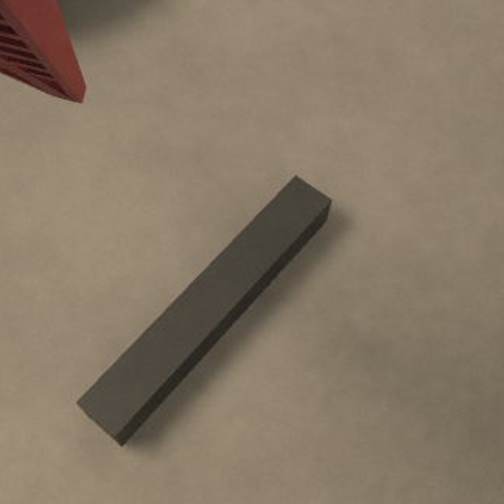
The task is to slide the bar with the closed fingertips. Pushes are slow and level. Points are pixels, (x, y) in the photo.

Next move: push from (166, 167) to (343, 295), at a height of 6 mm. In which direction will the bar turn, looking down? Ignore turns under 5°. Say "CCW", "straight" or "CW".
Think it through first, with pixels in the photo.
In the photo, it goes mostly right.
The center of mass is at (214, 302).
The push's line passes above the center of mass.
Pushing right, above the center of mass, turns it clockwise.
Answer: CW
